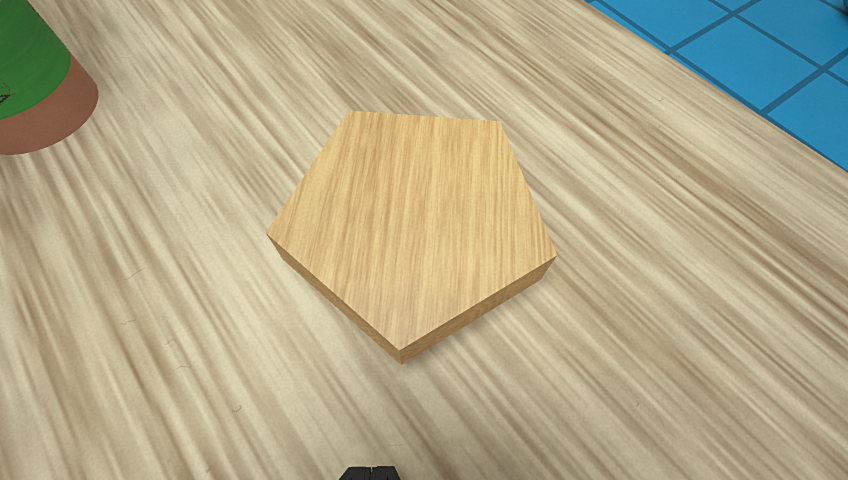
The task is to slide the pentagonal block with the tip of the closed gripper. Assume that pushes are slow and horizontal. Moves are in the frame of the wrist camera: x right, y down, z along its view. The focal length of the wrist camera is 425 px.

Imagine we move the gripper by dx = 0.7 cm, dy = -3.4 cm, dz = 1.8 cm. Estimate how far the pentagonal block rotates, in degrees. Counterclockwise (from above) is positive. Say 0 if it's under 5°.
0
